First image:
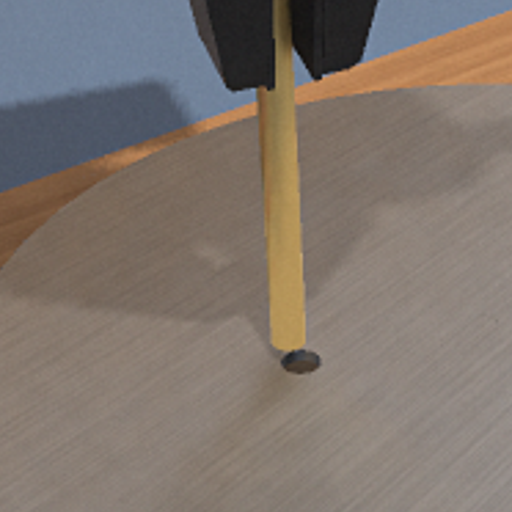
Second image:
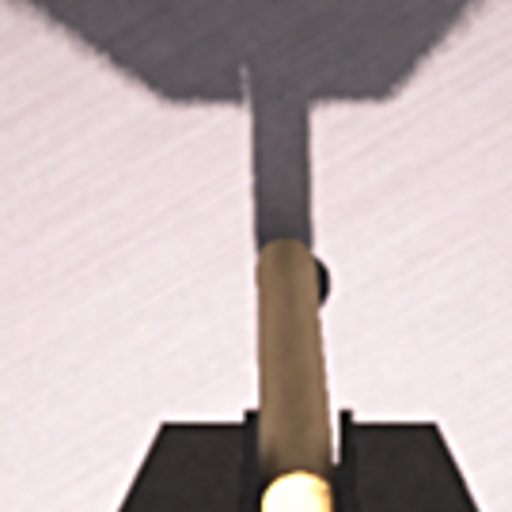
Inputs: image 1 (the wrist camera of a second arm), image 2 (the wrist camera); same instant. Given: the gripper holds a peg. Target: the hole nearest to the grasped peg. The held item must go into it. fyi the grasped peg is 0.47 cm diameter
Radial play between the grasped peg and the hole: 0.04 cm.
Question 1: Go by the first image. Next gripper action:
Move the peg 1.5 mm to the right and 1.6 mm nearer to the camera. Then push it straight in.

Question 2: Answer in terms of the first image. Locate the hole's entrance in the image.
(301, 361)

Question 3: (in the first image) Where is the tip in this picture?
(288, 342)

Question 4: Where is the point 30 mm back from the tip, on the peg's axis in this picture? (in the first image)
(278, 143)

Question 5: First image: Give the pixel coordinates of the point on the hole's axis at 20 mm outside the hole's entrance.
(294, 234)

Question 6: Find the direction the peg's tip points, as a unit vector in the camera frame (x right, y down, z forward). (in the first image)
[0.03, 0.88, 0.48]

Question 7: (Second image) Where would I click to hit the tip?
(285, 267)

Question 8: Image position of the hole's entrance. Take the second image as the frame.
(297, 284)

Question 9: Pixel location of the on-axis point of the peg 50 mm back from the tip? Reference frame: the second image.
(300, 505)

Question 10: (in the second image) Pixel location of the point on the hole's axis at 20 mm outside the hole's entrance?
(303, 365)

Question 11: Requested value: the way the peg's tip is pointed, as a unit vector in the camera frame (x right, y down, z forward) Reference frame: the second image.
[-0.02, -0.38, 0.93]

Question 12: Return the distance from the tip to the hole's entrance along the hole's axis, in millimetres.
2.2 mm

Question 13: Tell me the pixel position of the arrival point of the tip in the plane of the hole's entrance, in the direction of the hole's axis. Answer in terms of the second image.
(284, 259)

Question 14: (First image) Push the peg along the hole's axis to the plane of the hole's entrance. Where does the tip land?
(289, 355)

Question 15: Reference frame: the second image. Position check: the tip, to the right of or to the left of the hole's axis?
Left

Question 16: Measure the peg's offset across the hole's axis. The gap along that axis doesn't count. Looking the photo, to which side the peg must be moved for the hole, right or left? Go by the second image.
Right
